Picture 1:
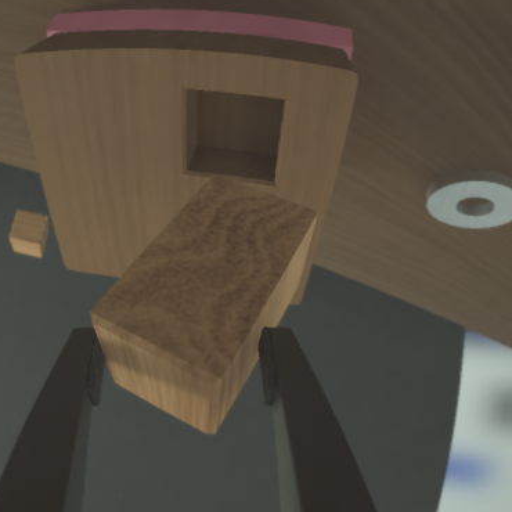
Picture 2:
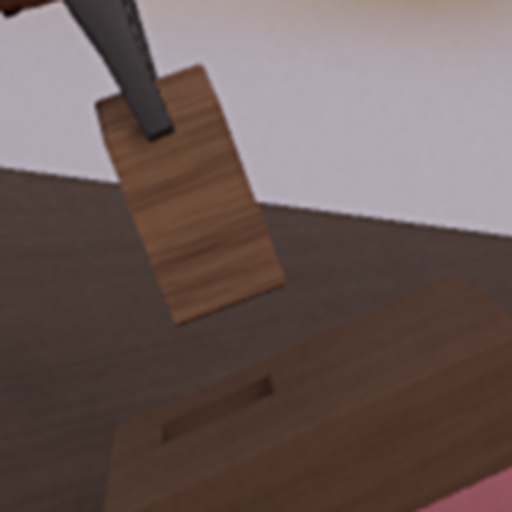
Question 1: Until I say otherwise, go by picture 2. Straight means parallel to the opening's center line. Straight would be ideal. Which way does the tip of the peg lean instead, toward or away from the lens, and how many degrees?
Away from the lens, 19°
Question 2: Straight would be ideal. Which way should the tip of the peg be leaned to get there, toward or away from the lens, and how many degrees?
Toward the lens, 19°
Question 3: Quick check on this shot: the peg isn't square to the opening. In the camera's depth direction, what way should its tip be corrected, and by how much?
Toward the camera, 19°
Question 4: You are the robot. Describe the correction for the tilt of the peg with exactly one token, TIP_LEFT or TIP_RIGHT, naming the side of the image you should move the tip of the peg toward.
TIP_RIGHT
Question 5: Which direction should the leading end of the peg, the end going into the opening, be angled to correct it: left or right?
right
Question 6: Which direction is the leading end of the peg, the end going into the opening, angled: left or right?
left
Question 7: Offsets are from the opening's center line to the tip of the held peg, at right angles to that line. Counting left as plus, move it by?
13.5 mm
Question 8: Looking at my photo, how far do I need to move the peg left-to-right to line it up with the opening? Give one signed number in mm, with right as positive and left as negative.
-13.5 mm
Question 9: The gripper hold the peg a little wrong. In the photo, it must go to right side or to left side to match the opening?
Left side
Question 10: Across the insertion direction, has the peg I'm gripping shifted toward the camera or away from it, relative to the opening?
It has shifted away from the camera.
